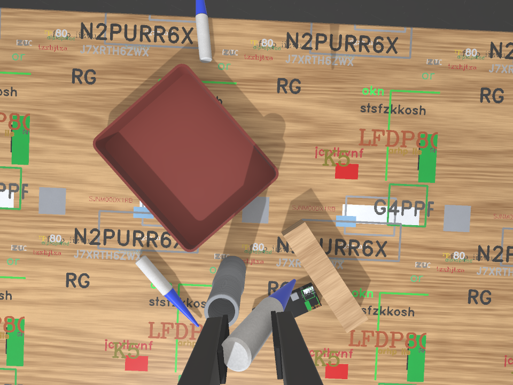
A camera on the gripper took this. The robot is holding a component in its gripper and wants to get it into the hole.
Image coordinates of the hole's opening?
(221, 311)

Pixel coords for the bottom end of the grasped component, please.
(294, 280)

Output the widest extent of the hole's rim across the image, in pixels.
27 px

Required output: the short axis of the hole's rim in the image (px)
27 px

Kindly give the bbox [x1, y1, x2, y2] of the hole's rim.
[207, 298, 235, 324]

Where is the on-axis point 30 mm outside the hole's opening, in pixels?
(216, 331)

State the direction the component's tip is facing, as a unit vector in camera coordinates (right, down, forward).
[0.35, -0.03, 0.94]

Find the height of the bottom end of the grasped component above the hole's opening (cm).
1.86 cm

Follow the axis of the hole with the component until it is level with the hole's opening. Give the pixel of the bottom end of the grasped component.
(290, 272)

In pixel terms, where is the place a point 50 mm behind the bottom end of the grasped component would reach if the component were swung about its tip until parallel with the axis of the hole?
(307, 313)

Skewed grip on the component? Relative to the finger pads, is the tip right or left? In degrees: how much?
Right, 21 degrees

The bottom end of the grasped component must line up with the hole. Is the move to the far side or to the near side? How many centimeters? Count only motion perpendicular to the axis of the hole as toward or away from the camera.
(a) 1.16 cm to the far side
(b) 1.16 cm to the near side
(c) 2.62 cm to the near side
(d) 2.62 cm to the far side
d

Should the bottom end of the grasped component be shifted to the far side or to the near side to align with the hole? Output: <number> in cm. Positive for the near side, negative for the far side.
-2.62

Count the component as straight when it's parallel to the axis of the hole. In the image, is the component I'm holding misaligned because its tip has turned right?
Yes

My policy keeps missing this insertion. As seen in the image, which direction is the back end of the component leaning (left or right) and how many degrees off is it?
Left, 21 degrees
